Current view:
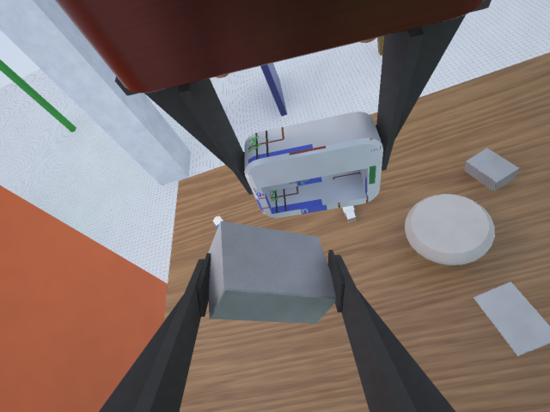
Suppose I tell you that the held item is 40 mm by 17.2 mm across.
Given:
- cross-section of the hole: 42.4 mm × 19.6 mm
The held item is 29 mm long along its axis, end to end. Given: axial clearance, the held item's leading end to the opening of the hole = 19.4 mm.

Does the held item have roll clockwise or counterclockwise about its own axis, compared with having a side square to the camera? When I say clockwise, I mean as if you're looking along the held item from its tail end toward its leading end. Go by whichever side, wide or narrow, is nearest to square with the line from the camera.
clockwise

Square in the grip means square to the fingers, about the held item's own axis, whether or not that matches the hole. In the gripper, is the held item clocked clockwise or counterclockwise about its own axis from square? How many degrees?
clockwise, 22 degrees

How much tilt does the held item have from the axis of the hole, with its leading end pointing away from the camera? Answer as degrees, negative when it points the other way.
11

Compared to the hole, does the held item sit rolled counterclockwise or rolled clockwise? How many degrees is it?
clockwise, 36 degrees

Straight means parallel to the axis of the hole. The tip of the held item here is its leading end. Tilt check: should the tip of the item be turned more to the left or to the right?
right

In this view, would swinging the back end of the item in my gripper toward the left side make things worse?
No

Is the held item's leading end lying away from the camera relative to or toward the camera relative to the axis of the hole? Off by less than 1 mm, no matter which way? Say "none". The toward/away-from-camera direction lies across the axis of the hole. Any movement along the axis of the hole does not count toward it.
away

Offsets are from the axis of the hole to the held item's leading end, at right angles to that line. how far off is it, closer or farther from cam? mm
farther, 3.6 mm

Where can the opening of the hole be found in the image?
(315, 193)

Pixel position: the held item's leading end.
(264, 243)

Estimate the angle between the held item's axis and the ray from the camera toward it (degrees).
50 degrees

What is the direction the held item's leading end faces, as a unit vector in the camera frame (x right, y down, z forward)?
[-0.16, -0.67, 0.73]

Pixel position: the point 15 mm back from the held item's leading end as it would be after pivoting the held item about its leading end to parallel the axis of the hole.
(265, 279)

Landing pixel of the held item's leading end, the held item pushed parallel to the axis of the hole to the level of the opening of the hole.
(262, 203)

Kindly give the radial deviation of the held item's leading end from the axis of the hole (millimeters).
23.2 mm
